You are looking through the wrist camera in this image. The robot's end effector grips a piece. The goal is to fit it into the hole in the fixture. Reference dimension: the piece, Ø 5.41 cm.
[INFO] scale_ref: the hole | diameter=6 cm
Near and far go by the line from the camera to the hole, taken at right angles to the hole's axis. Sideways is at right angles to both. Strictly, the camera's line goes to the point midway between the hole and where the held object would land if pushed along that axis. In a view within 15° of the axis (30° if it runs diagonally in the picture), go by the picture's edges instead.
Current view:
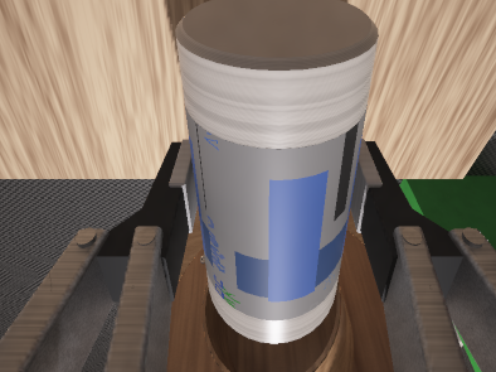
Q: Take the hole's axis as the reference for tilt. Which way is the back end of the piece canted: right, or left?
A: It's canted right.
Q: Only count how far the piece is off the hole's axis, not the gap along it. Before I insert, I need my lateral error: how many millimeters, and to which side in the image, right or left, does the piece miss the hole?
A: 6.1 mm, right
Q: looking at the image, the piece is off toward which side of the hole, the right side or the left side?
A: the right side
